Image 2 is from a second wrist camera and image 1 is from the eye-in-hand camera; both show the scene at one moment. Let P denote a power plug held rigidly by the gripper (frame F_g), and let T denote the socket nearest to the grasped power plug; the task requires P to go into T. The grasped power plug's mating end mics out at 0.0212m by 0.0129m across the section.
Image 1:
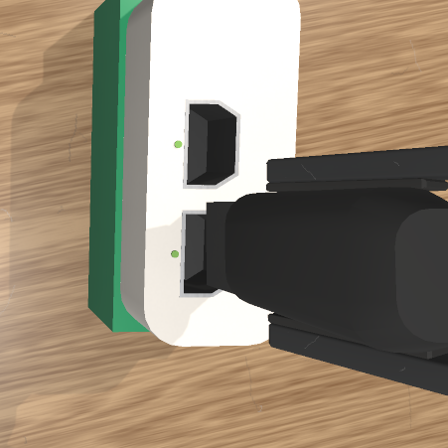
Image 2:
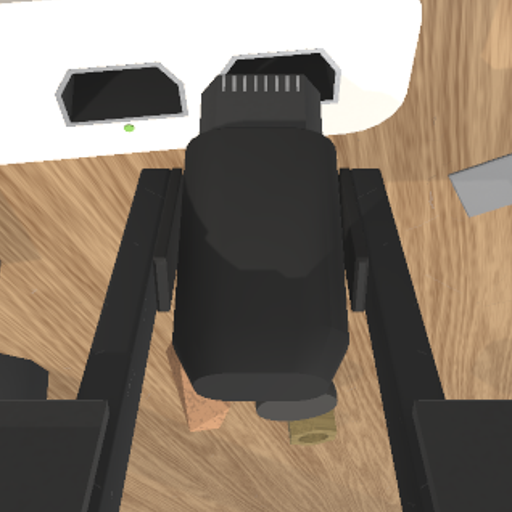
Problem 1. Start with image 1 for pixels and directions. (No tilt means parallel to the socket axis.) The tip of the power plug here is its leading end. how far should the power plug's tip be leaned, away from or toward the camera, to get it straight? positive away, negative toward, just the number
-5.1°
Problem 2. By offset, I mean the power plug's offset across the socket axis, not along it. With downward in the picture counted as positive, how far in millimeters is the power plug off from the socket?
-4.3 mm
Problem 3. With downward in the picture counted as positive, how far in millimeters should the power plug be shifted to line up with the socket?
+4.3 mm
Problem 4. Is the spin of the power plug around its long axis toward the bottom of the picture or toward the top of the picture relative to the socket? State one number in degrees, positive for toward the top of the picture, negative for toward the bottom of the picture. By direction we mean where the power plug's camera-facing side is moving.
1.0
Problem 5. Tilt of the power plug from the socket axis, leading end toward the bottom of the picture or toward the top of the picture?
Down
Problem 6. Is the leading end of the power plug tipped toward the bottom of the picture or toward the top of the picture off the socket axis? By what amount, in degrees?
Down, 4.4°
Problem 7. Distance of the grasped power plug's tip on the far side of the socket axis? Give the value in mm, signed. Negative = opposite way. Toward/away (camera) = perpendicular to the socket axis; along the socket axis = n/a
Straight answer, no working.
1.2
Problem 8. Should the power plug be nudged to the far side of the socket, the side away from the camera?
No
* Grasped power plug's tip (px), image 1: (230, 243)
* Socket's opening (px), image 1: (208, 253)
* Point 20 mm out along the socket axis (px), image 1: (260, 272)
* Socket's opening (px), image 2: (278, 81)
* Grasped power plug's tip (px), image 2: (260, 96)
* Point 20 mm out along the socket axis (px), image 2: (291, 165)
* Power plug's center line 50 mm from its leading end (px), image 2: (260, 371)
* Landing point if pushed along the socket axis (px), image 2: (257, 74)
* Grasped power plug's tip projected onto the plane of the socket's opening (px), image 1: (217, 239)
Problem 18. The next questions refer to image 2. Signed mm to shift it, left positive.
-3.6 mm
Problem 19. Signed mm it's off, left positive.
3.6 mm
